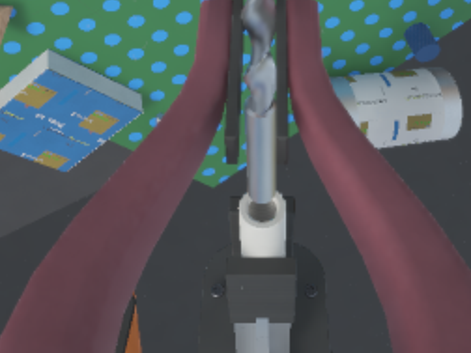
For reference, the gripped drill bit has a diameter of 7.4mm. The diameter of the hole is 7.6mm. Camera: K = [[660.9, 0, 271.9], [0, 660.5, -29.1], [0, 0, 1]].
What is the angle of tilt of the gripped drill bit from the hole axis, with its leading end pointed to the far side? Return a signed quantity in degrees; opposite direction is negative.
0.0
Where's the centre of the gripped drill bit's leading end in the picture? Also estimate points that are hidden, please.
[261, 192]
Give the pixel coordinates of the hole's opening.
[262, 207]
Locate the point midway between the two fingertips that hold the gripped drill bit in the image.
[259, 6]
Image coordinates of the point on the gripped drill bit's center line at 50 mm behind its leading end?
[259, 66]
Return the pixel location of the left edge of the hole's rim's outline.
[248, 207]
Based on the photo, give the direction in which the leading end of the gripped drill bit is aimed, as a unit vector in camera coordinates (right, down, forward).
[0.00, 0.76, 0.65]
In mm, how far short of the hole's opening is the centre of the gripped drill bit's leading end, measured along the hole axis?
7.4 mm
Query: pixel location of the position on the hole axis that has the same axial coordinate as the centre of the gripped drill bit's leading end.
[262, 192]
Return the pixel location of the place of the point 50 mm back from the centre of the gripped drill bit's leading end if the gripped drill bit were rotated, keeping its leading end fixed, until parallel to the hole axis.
[259, 66]
